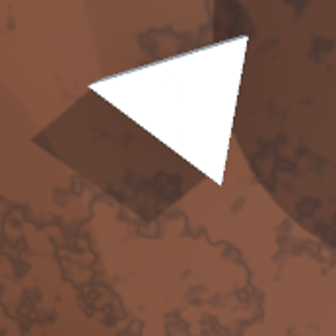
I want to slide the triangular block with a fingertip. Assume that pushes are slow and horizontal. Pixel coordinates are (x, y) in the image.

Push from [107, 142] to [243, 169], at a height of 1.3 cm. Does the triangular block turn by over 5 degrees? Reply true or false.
true
